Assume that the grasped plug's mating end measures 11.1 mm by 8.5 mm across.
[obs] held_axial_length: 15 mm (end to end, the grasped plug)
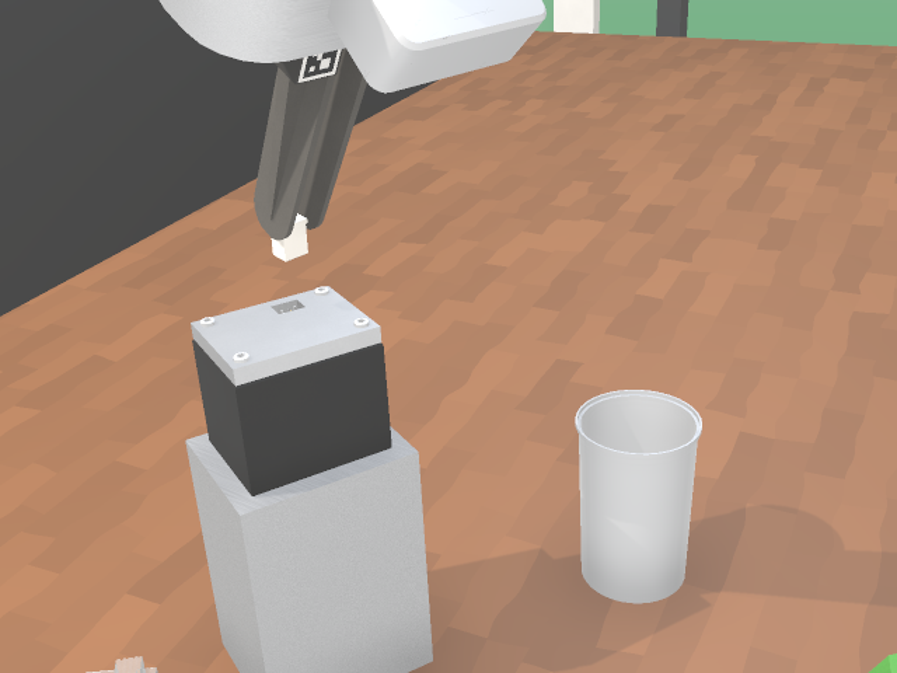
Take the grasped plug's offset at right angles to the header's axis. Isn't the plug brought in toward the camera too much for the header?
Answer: Yes

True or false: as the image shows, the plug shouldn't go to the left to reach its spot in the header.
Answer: False

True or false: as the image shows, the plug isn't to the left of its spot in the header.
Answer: True

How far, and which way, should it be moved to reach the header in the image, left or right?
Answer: 4 mm left

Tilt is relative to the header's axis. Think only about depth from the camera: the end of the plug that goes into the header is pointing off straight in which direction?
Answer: Away from the camera

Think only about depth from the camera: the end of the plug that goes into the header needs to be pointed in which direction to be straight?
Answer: Toward the camera

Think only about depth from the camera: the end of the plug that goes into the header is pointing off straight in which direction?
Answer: Away from the camera

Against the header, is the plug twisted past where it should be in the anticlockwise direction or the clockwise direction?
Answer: anticlockwise

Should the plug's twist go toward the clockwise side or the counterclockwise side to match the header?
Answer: clockwise

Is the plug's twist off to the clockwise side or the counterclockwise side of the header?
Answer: counterclockwise
